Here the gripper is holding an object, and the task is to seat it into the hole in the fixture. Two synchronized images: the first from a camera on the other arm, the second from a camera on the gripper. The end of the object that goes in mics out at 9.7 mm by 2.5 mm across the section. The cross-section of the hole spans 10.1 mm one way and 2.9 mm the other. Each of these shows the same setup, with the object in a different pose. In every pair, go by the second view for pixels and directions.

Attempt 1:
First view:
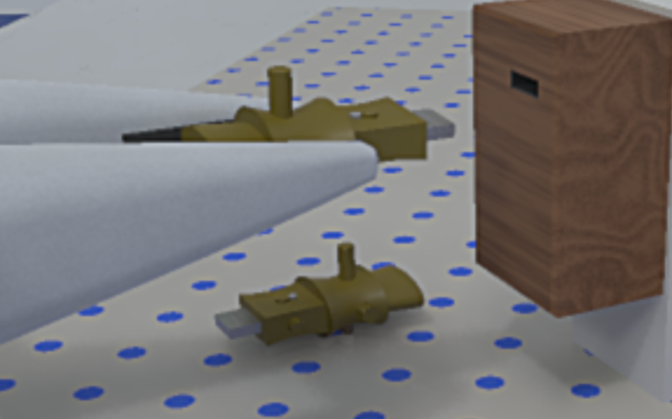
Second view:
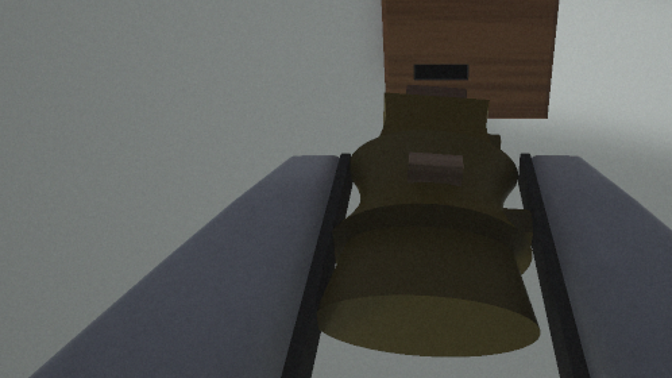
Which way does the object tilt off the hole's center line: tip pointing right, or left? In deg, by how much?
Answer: 1.2° right

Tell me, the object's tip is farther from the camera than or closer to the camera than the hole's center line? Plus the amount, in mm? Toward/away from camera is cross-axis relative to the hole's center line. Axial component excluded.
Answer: 5 mm closer

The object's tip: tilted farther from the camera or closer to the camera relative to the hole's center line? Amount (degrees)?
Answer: 1.0° closer

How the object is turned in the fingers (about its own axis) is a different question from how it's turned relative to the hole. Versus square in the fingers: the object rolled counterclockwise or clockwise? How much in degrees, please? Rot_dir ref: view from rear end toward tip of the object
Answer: 3.9° clockwise

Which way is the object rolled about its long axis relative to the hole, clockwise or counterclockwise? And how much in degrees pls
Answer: 3.9° clockwise

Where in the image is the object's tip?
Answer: (436, 92)

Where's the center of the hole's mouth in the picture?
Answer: (441, 72)

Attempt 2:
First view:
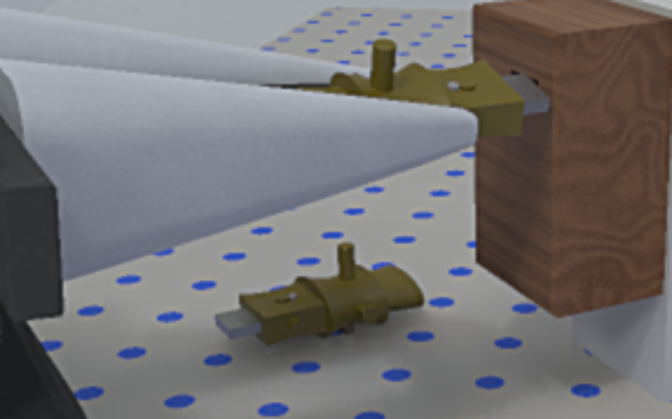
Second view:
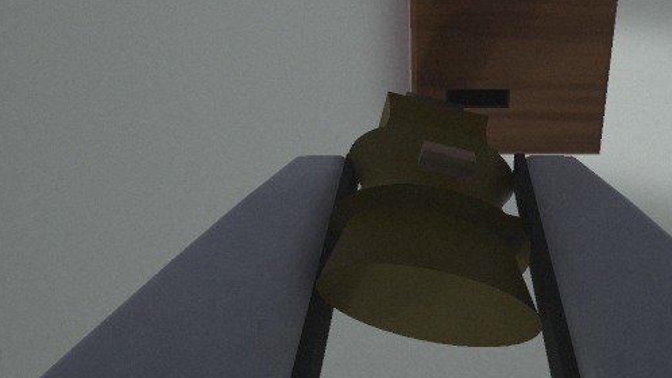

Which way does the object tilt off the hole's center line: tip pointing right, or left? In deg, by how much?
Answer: 0.0°

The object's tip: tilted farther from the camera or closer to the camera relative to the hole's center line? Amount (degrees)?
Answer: 0.0°

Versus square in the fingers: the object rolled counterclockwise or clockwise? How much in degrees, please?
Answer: 15.4° clockwise

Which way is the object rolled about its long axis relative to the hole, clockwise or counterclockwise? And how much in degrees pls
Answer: 15.4° clockwise

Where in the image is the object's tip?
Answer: (433, 104)

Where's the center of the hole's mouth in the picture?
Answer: (477, 98)

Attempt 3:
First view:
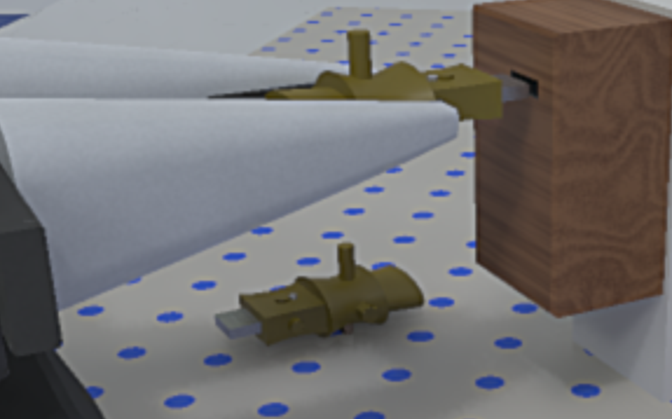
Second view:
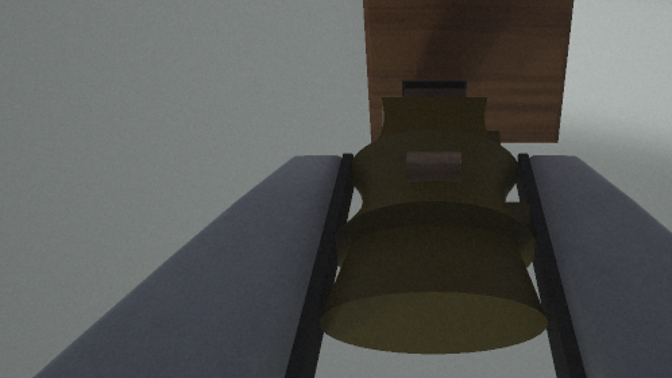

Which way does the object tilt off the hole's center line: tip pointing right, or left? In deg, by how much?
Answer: 0.0°

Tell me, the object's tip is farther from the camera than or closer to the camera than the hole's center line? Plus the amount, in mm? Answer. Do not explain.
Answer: 0 mm

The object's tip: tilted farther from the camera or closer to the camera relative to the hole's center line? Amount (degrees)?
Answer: 0.0°

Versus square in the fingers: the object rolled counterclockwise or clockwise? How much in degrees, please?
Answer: 0.0°

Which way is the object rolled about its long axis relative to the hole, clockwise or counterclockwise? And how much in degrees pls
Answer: 0.0°

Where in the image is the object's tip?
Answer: (434, 94)

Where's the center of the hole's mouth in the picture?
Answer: (434, 90)
